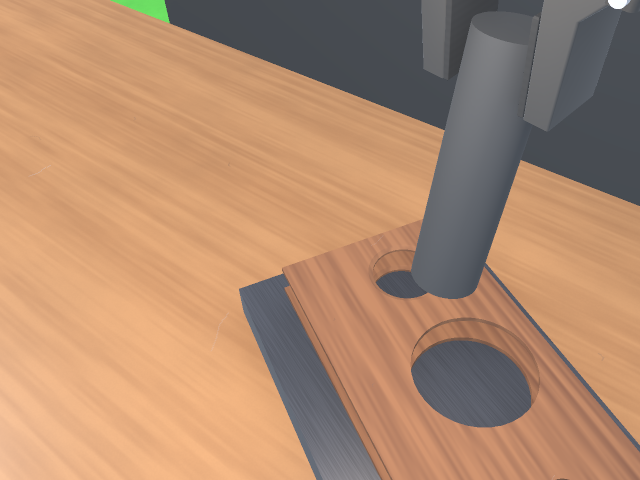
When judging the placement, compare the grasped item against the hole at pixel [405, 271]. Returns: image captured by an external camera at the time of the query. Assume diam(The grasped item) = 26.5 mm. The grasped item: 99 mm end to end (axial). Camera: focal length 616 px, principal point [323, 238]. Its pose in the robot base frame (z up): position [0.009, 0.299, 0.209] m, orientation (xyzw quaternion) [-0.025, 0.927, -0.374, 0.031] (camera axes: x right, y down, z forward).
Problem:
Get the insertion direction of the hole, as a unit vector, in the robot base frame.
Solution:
[0.00, 0.00, -1.00]
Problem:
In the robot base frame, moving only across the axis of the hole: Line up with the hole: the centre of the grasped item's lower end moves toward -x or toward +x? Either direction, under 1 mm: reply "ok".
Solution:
+x
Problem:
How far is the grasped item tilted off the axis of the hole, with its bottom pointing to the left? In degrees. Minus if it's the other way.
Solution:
6
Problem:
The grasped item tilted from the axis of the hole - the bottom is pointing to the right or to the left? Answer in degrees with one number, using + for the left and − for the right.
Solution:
6
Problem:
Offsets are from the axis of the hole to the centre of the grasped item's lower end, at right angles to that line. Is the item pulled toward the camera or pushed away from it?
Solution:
pulled
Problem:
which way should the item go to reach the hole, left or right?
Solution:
left
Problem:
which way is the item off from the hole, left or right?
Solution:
right
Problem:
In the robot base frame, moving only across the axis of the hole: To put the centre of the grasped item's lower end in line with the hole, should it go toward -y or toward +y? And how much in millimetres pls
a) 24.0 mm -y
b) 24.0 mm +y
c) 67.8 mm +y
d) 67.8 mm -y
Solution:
a
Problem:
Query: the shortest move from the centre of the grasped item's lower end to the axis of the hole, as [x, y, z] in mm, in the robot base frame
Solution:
[13.3, -24.0, 0.0]
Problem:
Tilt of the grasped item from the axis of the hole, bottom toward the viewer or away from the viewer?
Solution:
Toward
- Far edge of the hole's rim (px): [408, 248]
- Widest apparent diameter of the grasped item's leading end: 68 px
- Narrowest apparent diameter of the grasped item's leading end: 43 px
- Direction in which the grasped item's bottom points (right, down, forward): [-0.09, 0.77, 0.63]
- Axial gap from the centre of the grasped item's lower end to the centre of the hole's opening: 26.0 mm
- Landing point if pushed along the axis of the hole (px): [438, 314]
